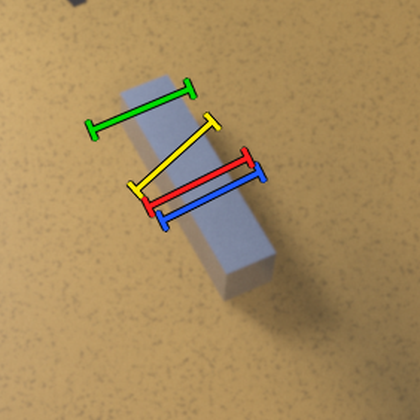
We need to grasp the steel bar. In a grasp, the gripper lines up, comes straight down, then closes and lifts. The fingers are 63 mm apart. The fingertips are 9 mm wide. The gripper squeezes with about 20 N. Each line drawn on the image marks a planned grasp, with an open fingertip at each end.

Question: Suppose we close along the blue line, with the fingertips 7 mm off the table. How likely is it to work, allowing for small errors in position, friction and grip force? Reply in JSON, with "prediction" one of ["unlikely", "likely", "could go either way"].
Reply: {"prediction": "likely"}
